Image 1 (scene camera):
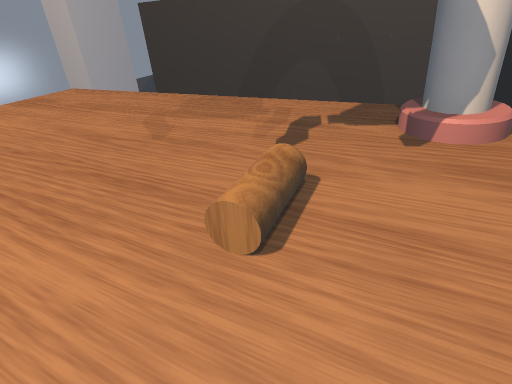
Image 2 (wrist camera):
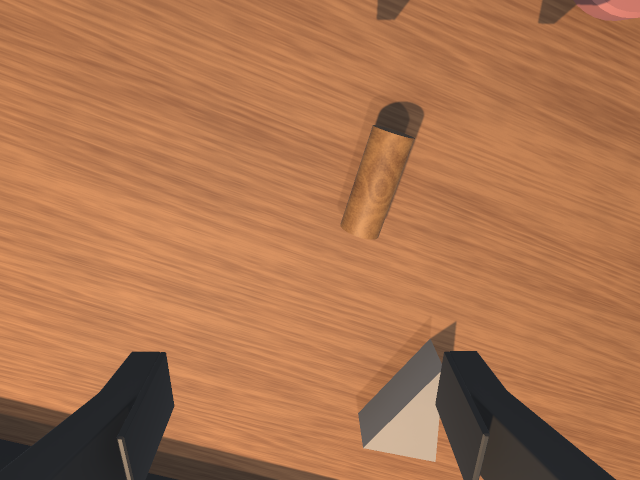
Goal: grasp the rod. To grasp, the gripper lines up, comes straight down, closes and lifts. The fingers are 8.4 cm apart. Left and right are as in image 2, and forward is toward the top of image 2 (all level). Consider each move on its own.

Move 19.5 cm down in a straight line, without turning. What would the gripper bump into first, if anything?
The rod

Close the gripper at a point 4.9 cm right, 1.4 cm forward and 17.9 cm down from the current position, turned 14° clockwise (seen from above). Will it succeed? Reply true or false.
false

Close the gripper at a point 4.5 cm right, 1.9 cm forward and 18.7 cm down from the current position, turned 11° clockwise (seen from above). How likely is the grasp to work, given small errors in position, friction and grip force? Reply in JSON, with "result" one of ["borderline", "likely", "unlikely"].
{"result": "borderline"}

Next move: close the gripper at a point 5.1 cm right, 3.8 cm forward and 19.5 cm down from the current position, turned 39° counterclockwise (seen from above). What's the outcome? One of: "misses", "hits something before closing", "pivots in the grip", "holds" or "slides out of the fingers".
slides out of the fingers

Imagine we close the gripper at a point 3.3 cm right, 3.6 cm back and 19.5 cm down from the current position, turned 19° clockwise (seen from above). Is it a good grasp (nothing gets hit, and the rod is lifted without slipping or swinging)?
No.

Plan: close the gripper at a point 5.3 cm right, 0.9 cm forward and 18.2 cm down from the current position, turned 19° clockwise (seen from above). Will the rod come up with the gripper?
No

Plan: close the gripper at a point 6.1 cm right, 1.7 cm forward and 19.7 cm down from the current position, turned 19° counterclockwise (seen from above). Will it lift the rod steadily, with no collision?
Yes

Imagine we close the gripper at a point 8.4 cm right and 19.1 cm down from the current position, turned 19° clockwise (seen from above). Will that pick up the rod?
No.

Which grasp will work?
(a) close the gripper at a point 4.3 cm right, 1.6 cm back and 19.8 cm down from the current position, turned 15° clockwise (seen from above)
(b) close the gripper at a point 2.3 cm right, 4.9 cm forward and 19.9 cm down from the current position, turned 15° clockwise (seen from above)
(a)
